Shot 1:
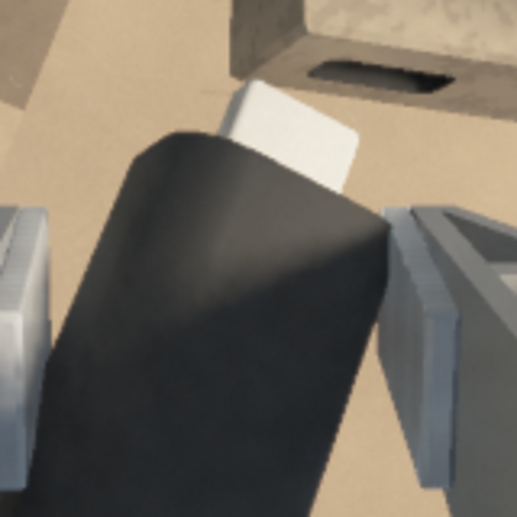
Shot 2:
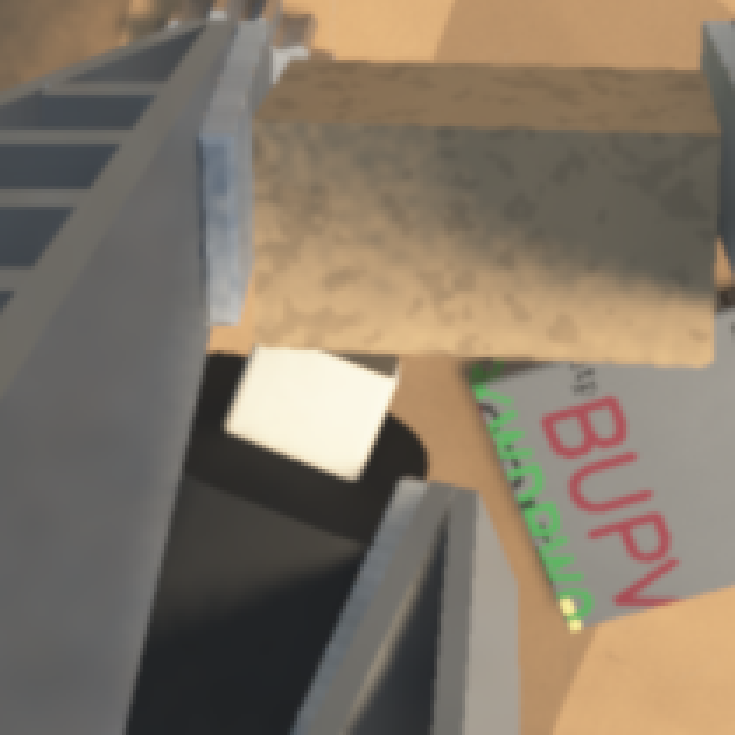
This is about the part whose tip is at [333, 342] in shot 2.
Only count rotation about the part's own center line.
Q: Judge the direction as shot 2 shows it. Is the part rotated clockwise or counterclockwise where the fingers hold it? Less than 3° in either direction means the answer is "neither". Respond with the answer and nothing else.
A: Counterclockwise
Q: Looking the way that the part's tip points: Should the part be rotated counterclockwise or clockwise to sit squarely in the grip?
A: Counterclockwise
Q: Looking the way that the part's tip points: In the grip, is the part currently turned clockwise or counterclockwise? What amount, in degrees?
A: 22° clockwise
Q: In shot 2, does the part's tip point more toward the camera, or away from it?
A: Toward
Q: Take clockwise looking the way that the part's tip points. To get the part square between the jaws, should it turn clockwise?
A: No
